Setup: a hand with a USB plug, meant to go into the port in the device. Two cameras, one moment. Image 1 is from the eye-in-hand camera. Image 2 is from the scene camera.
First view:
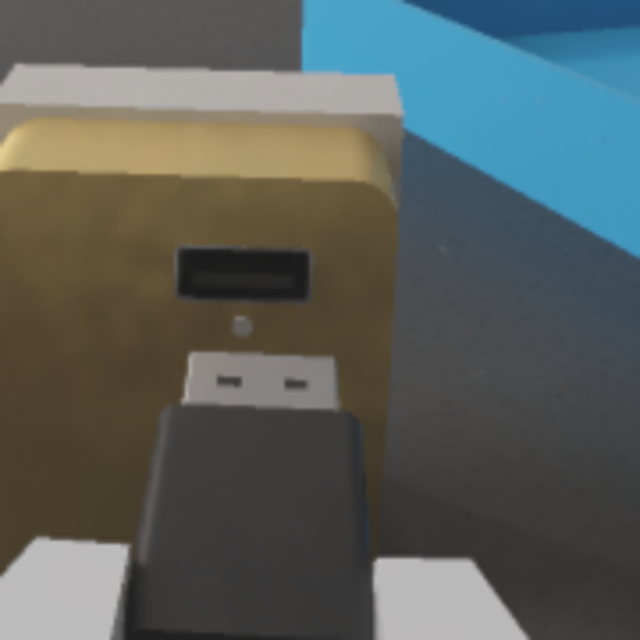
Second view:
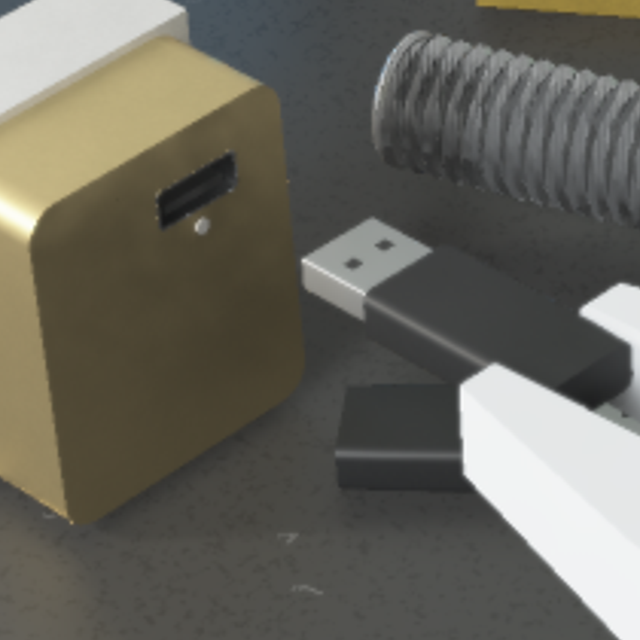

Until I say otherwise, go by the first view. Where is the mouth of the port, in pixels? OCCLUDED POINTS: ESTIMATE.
(243, 274)

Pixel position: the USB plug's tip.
(262, 377)

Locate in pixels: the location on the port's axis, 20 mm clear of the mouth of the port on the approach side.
(235, 361)

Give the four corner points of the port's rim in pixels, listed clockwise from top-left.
(178, 247), (310, 251), (308, 301), (177, 297)

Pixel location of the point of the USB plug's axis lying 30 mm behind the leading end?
(252, 571)

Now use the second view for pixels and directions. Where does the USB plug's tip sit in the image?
(337, 252)

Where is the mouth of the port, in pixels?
(197, 190)

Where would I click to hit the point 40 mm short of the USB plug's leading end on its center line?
(574, 381)

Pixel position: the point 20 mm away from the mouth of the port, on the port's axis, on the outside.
(307, 250)

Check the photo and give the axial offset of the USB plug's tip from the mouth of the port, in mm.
22.9 mm

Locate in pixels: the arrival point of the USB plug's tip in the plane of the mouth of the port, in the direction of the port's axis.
(211, 182)

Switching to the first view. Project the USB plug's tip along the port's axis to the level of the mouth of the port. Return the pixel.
(267, 276)

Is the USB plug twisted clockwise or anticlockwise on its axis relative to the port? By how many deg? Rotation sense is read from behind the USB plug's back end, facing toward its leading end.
clockwise, 1°

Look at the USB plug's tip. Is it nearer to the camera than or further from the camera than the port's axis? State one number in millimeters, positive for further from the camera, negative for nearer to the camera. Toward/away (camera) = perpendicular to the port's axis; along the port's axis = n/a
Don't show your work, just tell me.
0.0

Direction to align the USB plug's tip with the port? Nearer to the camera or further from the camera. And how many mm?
0.0 mm

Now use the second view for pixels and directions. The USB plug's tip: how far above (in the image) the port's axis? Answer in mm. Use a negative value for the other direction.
1.7

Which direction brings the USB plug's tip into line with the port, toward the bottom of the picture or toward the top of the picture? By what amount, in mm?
down, 1.7 mm
